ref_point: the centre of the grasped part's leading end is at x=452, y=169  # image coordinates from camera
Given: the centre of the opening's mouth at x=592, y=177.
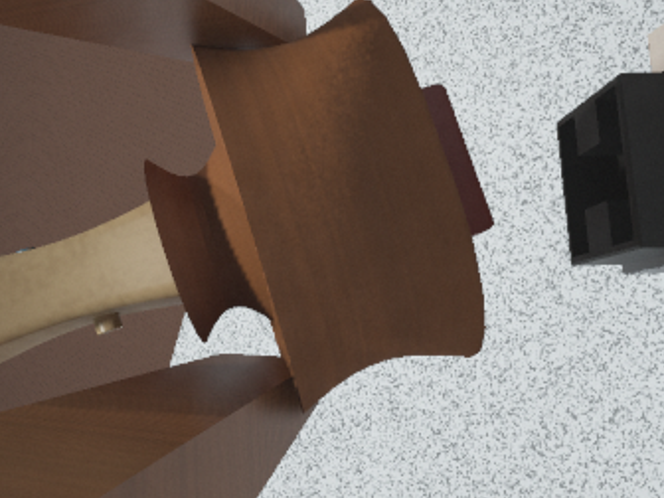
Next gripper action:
Tilt the grasped part's back end 15° toward the top of the picture and 3° to the far side, pivoting on its tip. Shift the grasped part 1.8 mm toward the bottom of the picture and 2.0 mm to the near side. Then push it straight in.
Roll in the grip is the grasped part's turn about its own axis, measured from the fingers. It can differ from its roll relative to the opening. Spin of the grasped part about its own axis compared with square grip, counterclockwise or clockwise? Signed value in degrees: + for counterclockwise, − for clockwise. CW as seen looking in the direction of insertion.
10
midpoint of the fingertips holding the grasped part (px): x=264, y=207
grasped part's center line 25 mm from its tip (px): x=288, y=219
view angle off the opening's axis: 67°
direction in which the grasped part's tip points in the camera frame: [0.95, -0.29, 0.13]
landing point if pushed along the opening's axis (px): x=586, y=165
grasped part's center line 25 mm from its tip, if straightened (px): x=281, y=174
